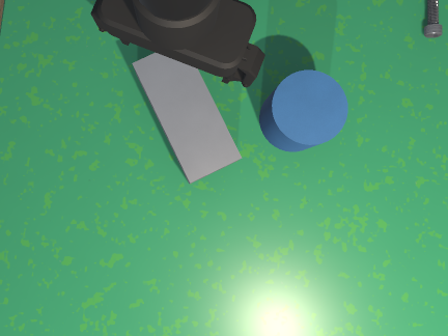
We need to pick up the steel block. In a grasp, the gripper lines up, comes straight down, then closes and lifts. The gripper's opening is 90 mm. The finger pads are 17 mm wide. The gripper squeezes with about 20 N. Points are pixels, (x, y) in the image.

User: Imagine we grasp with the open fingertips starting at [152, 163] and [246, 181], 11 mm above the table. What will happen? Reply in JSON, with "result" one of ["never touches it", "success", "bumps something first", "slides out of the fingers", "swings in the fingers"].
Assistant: {"result": "slides out of the fingers"}
